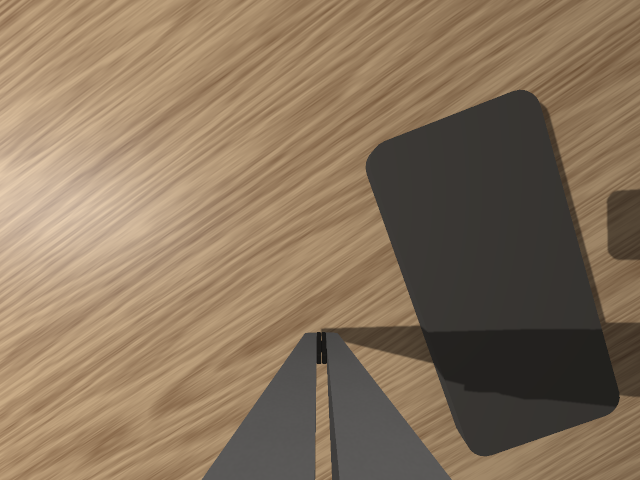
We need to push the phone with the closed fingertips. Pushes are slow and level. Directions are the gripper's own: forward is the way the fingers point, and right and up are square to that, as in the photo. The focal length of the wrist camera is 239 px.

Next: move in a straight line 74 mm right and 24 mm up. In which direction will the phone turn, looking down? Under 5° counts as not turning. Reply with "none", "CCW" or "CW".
none
